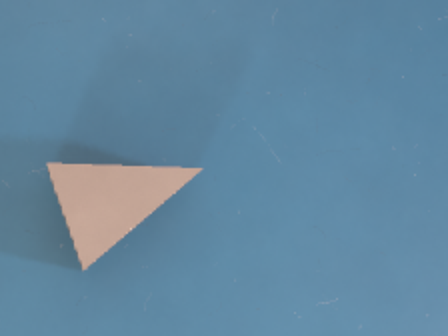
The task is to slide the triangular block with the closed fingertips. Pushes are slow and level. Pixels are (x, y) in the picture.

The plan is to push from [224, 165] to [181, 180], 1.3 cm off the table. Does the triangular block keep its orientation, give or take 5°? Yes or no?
Yes
